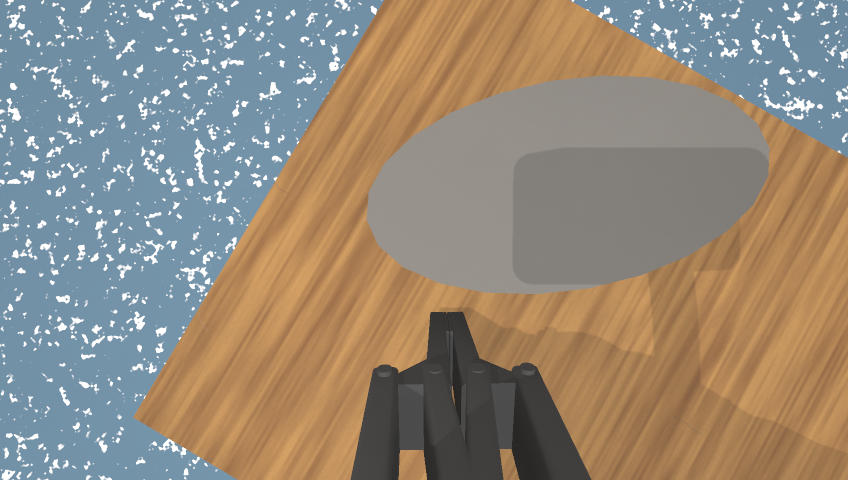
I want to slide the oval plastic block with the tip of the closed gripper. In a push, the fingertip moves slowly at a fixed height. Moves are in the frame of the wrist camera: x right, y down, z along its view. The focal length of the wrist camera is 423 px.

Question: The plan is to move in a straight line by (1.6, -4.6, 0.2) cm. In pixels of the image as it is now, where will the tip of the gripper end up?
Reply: (484, 225)

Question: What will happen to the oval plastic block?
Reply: It slides, and turns clockwise by about 15° (seen from above).
